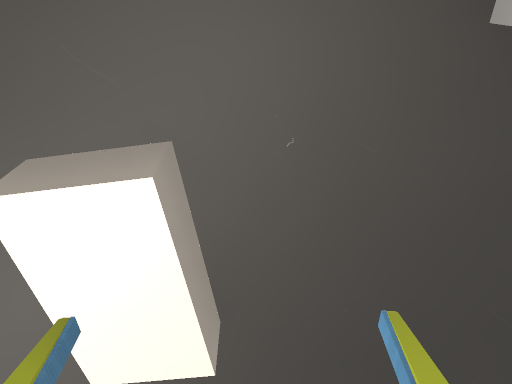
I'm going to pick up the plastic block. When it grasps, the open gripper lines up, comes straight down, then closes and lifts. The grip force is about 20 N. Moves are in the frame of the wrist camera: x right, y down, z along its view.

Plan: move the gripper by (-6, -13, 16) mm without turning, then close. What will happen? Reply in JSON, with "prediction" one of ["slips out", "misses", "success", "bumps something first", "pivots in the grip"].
{"prediction": "bumps something first"}

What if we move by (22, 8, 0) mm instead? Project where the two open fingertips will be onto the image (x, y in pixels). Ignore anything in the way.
(146, 347) and (447, 341)

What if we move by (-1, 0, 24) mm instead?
(107, 300) and (354, 295)

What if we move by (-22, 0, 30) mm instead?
(62, 296) and (299, 291)

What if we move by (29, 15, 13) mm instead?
(176, 353) and (446, 347)

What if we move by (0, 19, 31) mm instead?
(117, 340) and (352, 335)
